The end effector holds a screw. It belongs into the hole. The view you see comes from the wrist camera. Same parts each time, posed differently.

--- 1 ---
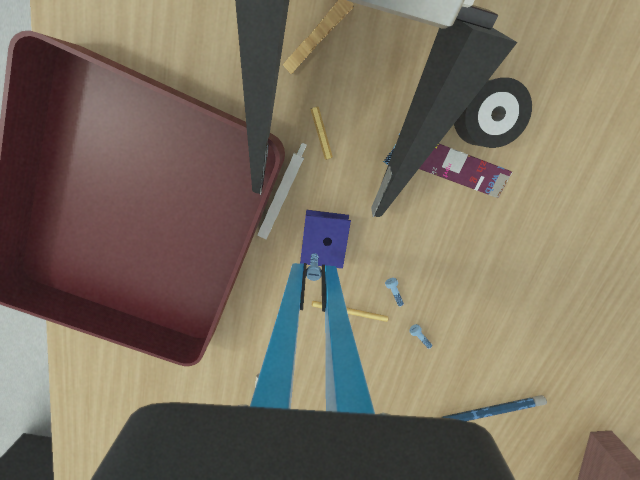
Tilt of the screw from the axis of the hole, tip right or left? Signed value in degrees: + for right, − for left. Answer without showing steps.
+1

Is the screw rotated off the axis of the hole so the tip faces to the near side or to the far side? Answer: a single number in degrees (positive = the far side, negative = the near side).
-6

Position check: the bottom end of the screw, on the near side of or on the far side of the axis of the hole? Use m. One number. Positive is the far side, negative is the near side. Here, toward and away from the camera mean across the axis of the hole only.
+0.005

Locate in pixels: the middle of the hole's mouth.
x=327, y=241

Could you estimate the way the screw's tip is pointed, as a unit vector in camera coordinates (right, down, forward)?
[0.01, -0.44, 0.90]

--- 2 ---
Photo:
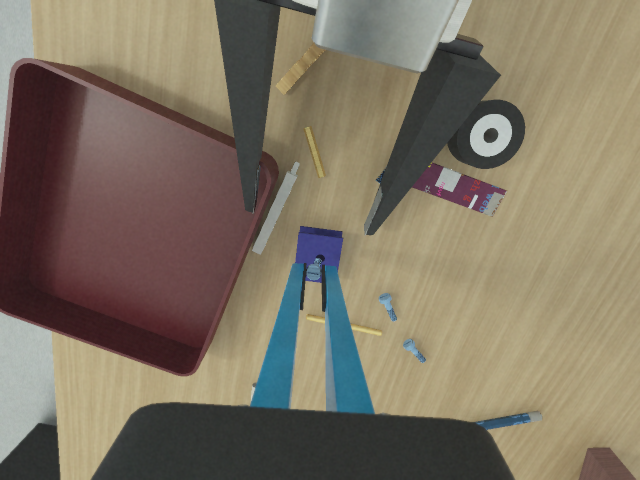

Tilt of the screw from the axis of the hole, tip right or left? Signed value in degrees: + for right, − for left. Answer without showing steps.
+6

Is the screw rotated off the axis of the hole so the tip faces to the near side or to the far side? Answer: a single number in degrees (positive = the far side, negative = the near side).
+6

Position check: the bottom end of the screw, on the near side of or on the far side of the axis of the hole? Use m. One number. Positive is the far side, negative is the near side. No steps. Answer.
-0.003

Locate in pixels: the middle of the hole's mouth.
x=320, y=258

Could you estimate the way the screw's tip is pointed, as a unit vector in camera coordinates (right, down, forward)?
[0.12, -0.25, 0.96]
